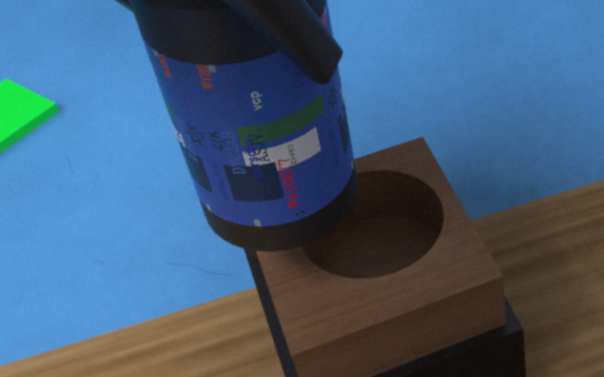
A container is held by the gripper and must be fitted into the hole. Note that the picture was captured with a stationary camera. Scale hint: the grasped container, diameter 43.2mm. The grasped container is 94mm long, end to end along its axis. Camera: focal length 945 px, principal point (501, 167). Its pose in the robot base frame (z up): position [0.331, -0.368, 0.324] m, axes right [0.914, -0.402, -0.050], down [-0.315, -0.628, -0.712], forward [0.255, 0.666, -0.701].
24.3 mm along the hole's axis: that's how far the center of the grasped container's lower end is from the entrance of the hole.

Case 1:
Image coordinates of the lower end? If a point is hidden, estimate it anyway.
(282, 197)
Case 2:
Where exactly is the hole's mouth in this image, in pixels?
(371, 221)
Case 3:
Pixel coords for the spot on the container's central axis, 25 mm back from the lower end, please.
(266, 133)
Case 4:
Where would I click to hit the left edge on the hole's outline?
(299, 240)
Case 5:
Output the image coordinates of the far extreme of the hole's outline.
(356, 173)
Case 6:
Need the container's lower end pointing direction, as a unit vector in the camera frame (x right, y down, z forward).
[0.01, 0.70, 0.71]
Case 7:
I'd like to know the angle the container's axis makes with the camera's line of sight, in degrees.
45
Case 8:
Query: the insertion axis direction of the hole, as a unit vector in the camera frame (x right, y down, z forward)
[0.05, 0.71, 0.70]
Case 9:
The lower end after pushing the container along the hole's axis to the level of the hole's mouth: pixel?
(299, 252)
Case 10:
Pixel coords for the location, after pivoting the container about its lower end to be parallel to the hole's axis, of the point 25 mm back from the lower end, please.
(262, 132)
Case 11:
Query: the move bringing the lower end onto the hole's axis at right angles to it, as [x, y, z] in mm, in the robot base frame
[23.6, 2.6, 0.0]
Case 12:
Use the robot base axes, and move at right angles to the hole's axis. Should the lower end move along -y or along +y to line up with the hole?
+y
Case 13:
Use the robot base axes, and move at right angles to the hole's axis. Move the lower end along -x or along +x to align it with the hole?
+x
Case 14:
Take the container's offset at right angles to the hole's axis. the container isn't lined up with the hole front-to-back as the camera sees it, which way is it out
forward, toward the camera
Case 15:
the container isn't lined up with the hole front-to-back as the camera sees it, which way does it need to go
back, away from the camera
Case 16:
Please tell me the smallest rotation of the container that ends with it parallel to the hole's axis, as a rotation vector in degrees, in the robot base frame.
[-2, -2, 0]
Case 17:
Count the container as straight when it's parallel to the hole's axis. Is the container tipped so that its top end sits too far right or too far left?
right
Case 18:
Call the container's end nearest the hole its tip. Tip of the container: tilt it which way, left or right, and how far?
2° to the right
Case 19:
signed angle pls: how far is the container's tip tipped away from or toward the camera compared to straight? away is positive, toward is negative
+2°
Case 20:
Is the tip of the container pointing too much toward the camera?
No
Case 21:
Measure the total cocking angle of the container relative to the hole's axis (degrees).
2
